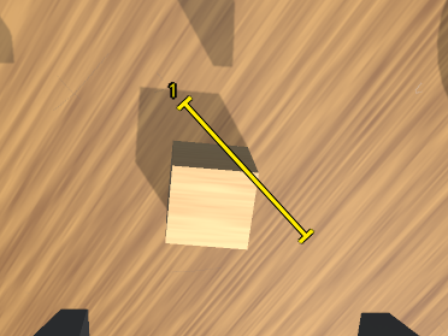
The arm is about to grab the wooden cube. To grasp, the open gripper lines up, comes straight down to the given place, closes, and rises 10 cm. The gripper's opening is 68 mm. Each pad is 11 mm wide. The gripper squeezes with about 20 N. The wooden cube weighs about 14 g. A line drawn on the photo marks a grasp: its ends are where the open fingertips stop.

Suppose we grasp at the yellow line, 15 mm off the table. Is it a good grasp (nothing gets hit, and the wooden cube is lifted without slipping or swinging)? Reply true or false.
false
